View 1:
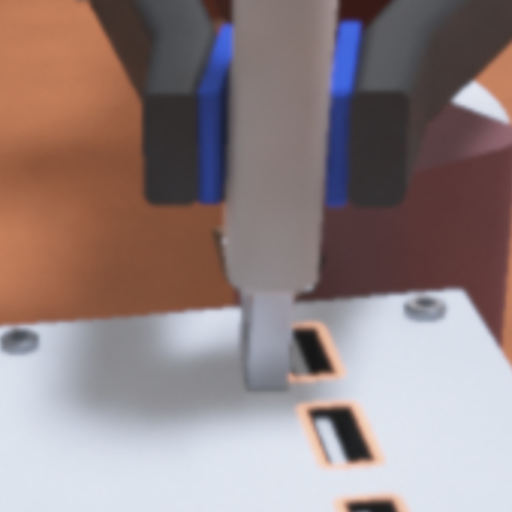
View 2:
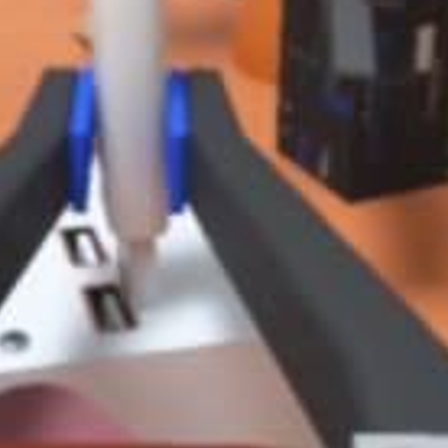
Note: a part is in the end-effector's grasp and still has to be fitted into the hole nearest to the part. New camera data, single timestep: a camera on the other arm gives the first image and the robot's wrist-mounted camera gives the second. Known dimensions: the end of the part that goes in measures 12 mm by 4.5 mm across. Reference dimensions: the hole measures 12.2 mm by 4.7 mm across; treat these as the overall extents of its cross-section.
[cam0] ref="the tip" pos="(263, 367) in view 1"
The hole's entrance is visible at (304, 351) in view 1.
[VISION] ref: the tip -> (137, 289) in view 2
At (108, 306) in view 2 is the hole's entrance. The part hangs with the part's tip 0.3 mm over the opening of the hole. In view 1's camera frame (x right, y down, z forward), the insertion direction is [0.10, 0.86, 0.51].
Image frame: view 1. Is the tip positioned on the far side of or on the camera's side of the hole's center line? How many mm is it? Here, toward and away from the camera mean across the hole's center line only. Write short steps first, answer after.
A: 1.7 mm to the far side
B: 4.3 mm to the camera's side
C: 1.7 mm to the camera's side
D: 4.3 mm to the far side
View 1: tip at (263, 367), hole at (304, 351)
View 2: tip at (137, 289), hole at (108, 306)
Let g be the gap along the axis, d the offset away from view 1's camera, and s the offset to the right in view 1
s ≈ -4.4 mm
In view 1 it looks -1.7 mm out along the axis: 0.9 g + 0.44 d + 0.01 s = -1.7
In view 2 it looks 2.5 mm out along the axis: 0.86 g - 0.5 d - 0.02 s = 2.5
Solving: g = 0.3 mm, d = -4.3 mm
Answer: B
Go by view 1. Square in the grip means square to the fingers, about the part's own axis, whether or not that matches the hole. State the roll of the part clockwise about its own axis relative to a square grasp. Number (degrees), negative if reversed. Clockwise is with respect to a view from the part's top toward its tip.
-9
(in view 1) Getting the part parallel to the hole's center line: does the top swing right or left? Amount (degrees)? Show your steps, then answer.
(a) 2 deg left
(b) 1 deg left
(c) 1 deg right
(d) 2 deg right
Tip at (263, 367)
30 mm back along its center line: (278, 99)
If it were straight, that would be at (266, 100)
The difference has a component of 11.6 px right
At about 10.2 px/mm, that's 11.6 / 10.2 = 1.1 mm
Its top leans asin(1.1 / 30) = 2° that way, so its tip points left
Answer: a
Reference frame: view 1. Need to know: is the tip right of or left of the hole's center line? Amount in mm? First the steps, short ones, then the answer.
Tip at (263, 367), hole at (304, 351)
Gap along the axis ≈ 0.3 mm
Pushed straight in, it lands at (263, 369)
Its miss has a component of 41.1 px left
Scale that way ≈ 9.37 px/mm
Offset = 41.1 / 9.37 = 4.4 mm
Answer: left, 4.4 mm
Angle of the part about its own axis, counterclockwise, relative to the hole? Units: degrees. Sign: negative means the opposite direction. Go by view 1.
-5
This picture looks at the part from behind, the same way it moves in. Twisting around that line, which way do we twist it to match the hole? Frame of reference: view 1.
Counterclockwise.
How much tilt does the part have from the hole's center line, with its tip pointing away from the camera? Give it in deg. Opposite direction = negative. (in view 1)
0
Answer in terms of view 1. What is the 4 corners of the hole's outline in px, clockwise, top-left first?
(273, 329), (315, 326), (337, 374), (293, 378)
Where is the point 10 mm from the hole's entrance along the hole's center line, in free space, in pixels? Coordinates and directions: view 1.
(306, 267)
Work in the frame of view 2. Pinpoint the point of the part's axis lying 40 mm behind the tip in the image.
(127, 29)
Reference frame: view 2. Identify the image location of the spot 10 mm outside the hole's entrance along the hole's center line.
(108, 243)
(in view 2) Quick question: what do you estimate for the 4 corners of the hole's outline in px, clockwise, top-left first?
(84, 287), (115, 284), (134, 327), (101, 331)
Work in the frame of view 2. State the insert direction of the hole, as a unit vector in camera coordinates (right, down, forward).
[-0.01, 0.95, 0.31]
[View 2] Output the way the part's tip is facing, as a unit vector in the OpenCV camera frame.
[0.03, 0.95, 0.32]
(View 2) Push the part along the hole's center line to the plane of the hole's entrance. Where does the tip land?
(137, 290)
